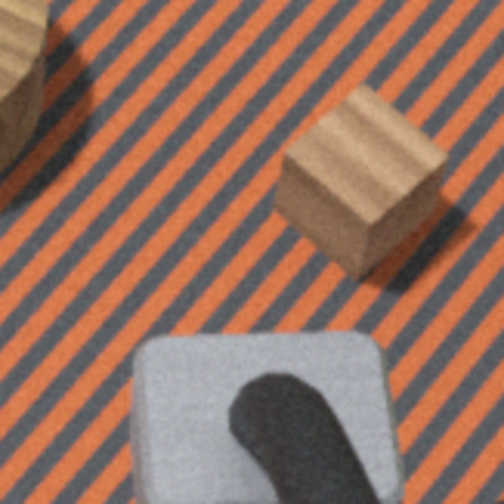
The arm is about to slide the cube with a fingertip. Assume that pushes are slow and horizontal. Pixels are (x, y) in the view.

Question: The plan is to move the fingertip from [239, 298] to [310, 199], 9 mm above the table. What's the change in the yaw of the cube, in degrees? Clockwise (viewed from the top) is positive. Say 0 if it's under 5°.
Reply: 21
